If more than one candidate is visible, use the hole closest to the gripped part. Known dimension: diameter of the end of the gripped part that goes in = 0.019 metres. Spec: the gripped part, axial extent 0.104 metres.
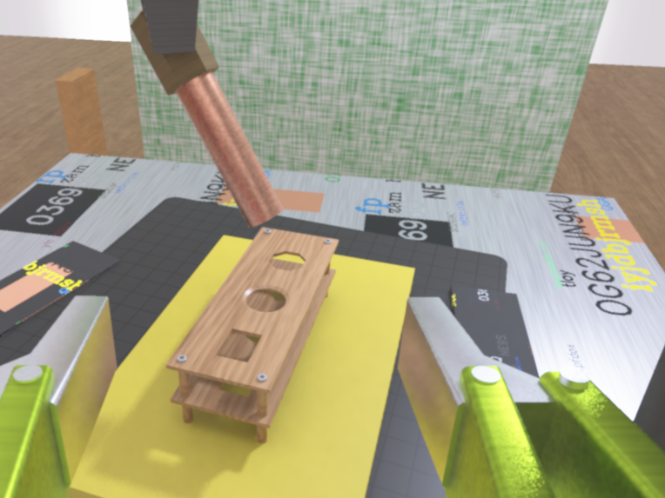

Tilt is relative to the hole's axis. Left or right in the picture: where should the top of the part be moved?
Right
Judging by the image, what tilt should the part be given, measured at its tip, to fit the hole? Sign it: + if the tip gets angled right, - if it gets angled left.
-28.1°
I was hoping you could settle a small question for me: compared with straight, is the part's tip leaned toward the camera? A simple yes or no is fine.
Yes
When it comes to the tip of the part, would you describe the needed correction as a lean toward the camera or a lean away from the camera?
Away
